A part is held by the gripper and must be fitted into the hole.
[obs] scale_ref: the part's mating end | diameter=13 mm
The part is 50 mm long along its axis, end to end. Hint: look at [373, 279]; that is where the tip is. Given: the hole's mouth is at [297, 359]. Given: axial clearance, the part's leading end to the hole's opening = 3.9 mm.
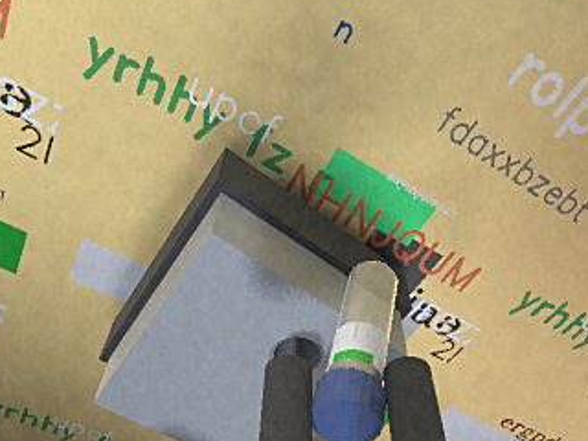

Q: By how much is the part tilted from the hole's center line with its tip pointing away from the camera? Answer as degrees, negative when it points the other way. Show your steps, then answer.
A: If it were straight, the part would be seen about 34° from end-on
It's seen about 38° from end-on
Its tail end leans 38 - 34 = 4° further from the camera, so its tip points nearer to the camera
Final answer: -4
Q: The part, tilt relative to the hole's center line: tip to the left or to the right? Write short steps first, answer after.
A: Tip at [373, 279]
50 mm back along its center line: [345, 423]
If it were straight, that would be at [391, 412]
The difference has a component of 45.7 px to the left
At about 4.72 px/mm, that's 45.7 / 4.72 = 9.7 mm
Its tail end leans asin(9.7 / 50) = 11° that way, so its tip points to the right
Final answer: right
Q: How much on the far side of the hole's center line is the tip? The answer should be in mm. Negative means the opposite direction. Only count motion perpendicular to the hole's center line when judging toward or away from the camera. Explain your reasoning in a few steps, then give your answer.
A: Tip at [373, 279], hole at [297, 359]
Gap along the axis ≈ 3.9 mm
Pushed straight in, it lands at [372, 271]
Its miss has a component of 84.2 px nearer to the camera
Scale that way ≈ 2.75 px/mm
Offset = 84.2 / 2.75 = 30.6 mm
Final answer: -30.6
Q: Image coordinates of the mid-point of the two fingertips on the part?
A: [347, 367]
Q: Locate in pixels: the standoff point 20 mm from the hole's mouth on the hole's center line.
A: [296, 404]
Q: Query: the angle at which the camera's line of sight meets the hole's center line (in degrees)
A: 41 degrees
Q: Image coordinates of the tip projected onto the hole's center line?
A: [297, 367]
